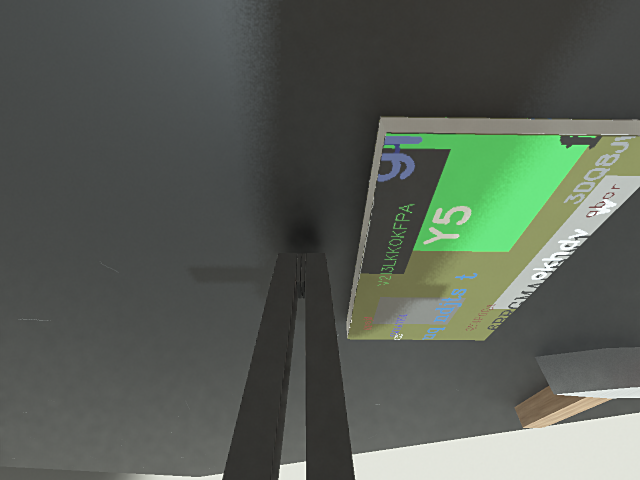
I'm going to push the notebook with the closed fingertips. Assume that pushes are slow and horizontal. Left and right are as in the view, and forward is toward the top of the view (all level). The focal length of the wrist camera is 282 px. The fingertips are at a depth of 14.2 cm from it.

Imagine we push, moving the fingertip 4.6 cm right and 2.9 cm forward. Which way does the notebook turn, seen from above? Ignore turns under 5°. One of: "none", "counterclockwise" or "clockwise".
clockwise
